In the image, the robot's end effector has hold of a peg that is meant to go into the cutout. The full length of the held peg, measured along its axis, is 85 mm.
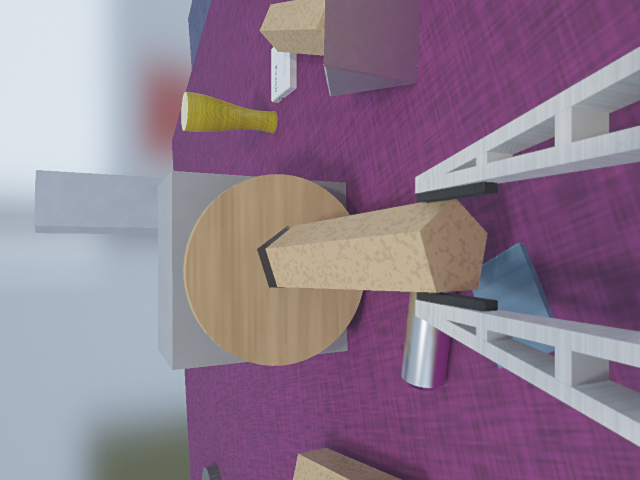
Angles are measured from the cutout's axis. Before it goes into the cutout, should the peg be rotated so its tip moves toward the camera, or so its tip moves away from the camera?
It should be rotated so its tip moves away from the camera.

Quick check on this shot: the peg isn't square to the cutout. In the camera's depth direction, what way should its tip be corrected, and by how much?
Away from the camera, 7°

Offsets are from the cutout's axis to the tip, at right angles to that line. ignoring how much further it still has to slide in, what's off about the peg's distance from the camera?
it's too close

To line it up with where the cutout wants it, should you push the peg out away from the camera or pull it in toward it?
Push out

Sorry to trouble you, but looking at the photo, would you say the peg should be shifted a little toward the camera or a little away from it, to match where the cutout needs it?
away

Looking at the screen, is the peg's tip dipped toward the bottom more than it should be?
Yes

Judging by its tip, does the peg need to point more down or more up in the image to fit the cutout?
up

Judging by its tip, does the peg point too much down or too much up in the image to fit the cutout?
down
